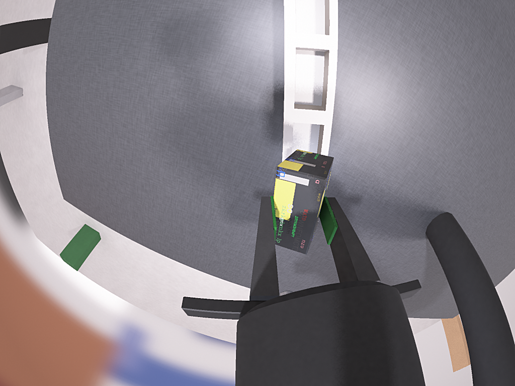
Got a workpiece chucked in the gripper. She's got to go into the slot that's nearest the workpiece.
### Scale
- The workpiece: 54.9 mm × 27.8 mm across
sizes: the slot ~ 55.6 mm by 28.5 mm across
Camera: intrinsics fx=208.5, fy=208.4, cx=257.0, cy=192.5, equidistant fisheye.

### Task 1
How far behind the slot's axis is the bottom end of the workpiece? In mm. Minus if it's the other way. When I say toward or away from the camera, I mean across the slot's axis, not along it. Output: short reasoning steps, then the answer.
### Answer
Leading end at (309, 186), slot at (306, 151)
Gap along the axis ≈ 49.4 mm
Pushed straight in, it lands at (305, 159)
Its miss has a component of 7.8 px away from the viewer
Scale that way ≈ 0.94 px/mm
Offset = 7.8 / 0.94 = 8.3 mm
Final answer: 8.3

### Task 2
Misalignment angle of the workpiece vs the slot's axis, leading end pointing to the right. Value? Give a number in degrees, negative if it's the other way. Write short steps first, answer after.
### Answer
Leading end at (309, 186)
30 mm back along its center line: (300, 203)
If it were straight, that would be at (312, 211)
The difference has a component of 11.2 px to the left
At about 1.51 px/mm, that's 11.2 / 1.51 = 7.4 mm
Its back end leans asin(7.4 / 30) = 14° that way, so its leading end points to the right
Final answer: 14

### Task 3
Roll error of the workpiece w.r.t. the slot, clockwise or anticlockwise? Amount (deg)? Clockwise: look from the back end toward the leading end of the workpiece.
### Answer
3° clockwise

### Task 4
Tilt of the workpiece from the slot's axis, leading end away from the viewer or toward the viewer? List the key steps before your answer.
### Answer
Leading end at (309, 186)
30 mm back along its center line: (300, 203)
If it were straight, that would be at (312, 211)
The difference has a component of 7.3 px toward the viewer
At about 1.19 px/mm, that's 7.3 / 1.19 = 6.1 mm
Its back end leans asin(6.1 / 30) = 12° that way, so its leading end points away from the viewer
Final answer: away
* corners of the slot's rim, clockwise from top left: (293, 122), (324, 124), (317, 177), (290, 175)
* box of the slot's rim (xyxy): [290, 122, 324, 177]
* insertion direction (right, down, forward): [0.14, -0.57, 0.81]
